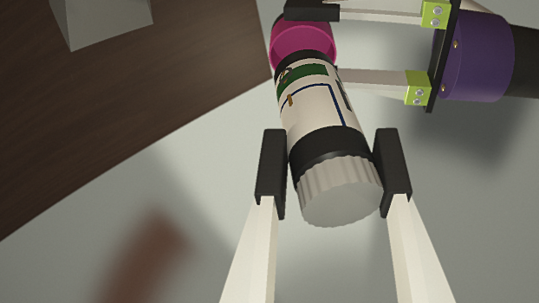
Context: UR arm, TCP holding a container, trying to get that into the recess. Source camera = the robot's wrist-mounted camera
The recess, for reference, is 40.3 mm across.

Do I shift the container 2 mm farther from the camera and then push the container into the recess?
No. Swing the container's back end 8° left, pivoting on its leading end. Then make that move, and push it straight in.
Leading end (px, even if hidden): (304,73)
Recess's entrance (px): (302,56)
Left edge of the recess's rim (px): (270,58)
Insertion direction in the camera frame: [-0.09, -0.67, 0.73]
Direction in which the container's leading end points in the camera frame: [-0.22, -0.68, 0.70]
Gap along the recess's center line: 22 mm
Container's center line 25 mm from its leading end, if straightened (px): (306,101)
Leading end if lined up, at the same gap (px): (304,76)
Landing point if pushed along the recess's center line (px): (302,53)
